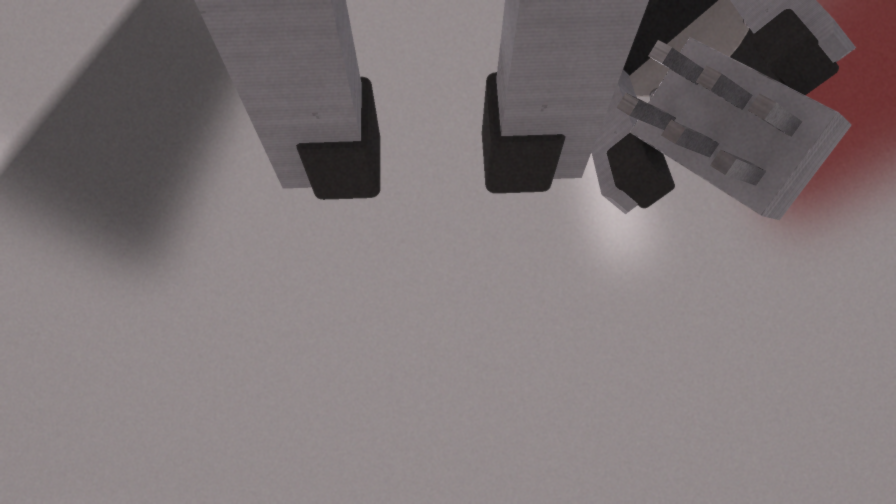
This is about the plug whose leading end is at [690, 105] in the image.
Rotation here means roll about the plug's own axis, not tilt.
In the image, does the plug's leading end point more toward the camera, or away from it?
toward
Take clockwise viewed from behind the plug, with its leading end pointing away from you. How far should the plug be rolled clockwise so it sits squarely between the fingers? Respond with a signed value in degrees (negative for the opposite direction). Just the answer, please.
-22
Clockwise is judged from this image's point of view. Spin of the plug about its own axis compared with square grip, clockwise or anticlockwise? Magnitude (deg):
22° anticlockwise
